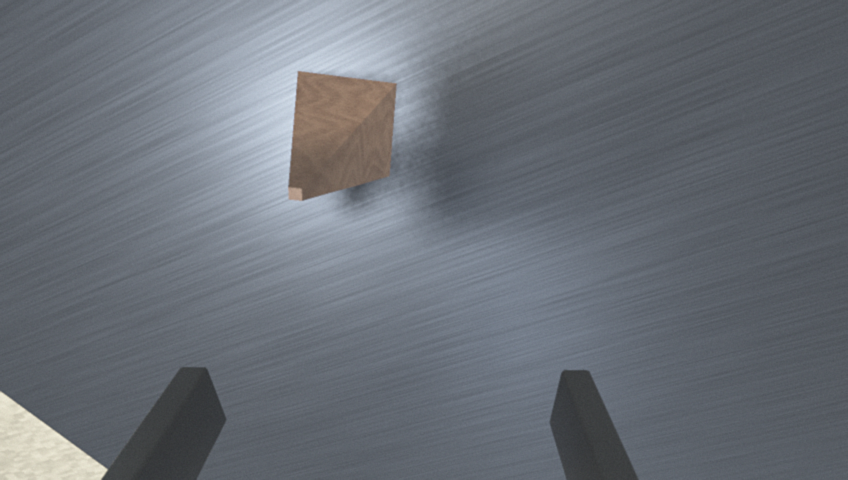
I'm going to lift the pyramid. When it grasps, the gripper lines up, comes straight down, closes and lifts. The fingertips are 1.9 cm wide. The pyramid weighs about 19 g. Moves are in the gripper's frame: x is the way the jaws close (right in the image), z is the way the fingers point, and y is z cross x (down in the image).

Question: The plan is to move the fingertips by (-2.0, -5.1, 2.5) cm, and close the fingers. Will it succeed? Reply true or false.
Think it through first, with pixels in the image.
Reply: Open fingertips: (131, 156) and (475, 157)
Their height above the table: 6.3 cm
Way in: clear.
The fingers overlap it by 0.4 cm from their tips.
Width at the pads: 0.4 cm
Once gripped, the pads press on it about 15° from head-on.
Weight: about 19 g
Center of mass: (336, 139), 0.1 cm horizontally from the middle of where it's gripped
The pads can hold that.
Answer: true
